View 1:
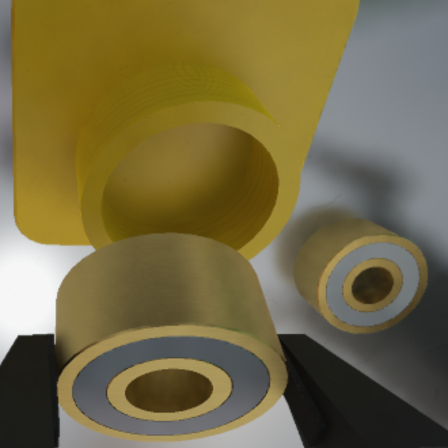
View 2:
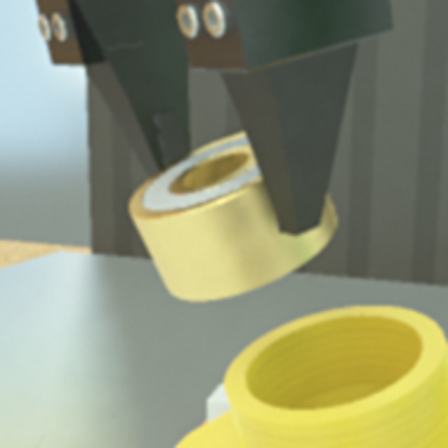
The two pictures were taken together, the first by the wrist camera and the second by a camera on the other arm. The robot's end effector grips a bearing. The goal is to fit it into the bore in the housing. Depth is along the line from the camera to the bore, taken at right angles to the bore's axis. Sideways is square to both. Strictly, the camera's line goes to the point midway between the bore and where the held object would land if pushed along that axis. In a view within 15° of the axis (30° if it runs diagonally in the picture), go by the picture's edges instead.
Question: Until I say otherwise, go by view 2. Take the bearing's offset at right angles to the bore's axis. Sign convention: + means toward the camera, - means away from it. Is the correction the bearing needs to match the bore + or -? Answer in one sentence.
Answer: The correction is +.

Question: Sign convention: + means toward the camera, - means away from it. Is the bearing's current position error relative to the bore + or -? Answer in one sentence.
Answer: The error is -.

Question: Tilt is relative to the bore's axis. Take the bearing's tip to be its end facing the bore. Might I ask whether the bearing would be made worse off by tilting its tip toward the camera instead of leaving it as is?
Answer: No

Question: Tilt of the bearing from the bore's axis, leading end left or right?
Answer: Right
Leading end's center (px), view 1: (155, 304)
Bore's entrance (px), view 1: (188, 203)
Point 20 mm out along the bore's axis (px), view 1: (210, 257)
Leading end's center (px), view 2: (251, 249)
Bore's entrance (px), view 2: (332, 359)
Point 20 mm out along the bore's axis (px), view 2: (312, 278)
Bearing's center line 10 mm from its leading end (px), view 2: (233, 208)
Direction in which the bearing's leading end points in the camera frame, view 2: [0.36, 0.82, 0.44]
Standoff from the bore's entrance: 27.4 mm
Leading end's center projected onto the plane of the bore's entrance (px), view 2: (281, 358)
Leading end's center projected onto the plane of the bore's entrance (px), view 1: (135, 223)

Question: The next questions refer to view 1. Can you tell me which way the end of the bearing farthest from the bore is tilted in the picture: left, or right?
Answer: Left

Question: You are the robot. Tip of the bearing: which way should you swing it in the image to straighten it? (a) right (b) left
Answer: b

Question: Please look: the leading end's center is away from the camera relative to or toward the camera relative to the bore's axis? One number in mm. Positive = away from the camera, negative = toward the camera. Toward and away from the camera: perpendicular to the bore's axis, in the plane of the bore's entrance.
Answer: 1.0
